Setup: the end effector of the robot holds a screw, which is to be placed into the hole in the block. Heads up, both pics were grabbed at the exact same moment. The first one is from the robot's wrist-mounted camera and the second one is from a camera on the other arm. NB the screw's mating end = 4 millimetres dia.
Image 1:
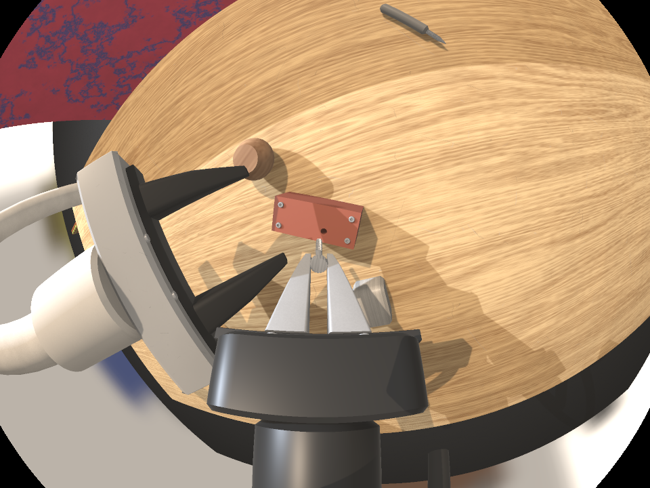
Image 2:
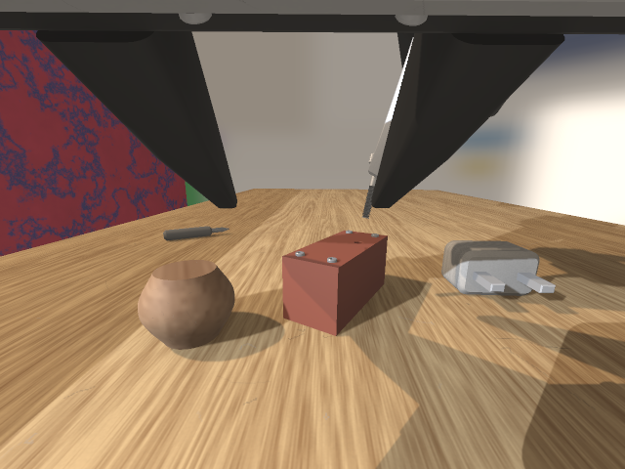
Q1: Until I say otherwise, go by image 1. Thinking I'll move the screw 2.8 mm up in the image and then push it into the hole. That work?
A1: No. Tilt the screw's tail end 13° left and 8° up in the image, pivoting on its tip. Then make that move, and slide it straight in.
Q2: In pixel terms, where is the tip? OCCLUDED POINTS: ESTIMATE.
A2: (319, 240)
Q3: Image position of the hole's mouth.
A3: (323, 231)
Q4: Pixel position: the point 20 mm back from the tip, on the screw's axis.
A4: (318, 256)
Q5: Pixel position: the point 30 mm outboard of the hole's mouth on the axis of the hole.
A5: (312, 245)
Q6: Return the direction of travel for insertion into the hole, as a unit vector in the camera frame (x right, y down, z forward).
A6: [0.24, -0.31, 0.92]
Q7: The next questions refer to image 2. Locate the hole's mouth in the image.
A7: (358, 242)
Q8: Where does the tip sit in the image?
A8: (365, 217)
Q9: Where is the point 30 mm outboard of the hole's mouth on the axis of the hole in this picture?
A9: (361, 182)
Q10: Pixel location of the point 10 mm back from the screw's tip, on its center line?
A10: (370, 197)
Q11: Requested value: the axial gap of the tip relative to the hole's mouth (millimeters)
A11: 12.8
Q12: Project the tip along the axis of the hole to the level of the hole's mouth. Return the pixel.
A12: (363, 243)
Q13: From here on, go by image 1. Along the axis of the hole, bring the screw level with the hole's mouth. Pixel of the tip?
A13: (323, 235)
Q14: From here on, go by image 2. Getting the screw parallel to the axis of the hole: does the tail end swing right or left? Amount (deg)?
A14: 10° left
